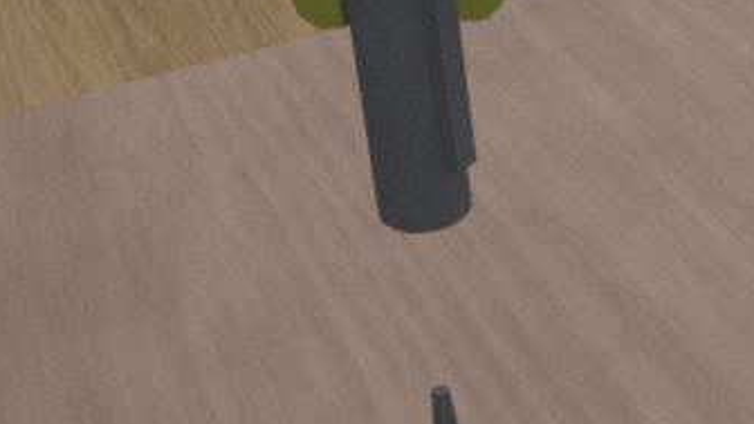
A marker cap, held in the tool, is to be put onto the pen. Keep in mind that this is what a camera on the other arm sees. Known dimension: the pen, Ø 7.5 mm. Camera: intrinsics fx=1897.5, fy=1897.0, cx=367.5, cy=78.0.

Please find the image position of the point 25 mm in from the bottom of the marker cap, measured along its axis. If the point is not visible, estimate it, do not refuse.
(398, 21)
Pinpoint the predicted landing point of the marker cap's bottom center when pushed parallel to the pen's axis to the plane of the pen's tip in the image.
(449, 367)
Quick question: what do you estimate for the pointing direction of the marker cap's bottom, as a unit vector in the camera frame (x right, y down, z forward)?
[0.13, 0.90, 0.42]
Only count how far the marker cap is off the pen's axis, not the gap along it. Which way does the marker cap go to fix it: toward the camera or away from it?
Toward the camera, 4.7 mm.
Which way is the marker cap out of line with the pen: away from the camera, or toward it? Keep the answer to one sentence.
It is out of line away from the camera.
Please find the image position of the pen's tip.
(440, 389)
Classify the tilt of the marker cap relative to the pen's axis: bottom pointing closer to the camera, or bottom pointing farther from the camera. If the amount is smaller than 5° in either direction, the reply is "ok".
ok
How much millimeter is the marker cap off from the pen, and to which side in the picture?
1.6 mm to the right
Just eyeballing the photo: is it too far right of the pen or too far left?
It's too far right.
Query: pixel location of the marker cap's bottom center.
(425, 210)
